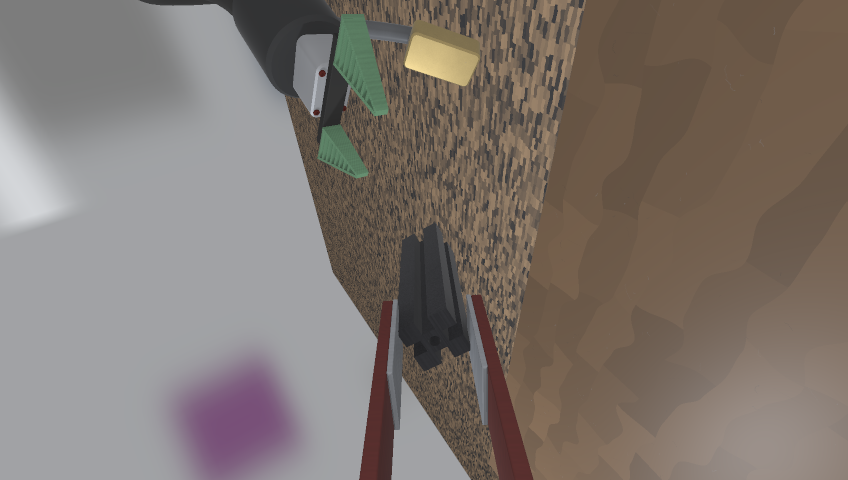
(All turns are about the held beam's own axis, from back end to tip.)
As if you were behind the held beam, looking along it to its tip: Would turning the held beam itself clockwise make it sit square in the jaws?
yes

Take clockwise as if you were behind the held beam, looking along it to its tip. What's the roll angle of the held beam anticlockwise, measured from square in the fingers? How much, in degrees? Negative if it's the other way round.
26

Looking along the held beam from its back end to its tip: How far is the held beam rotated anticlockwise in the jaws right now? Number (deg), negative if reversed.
26
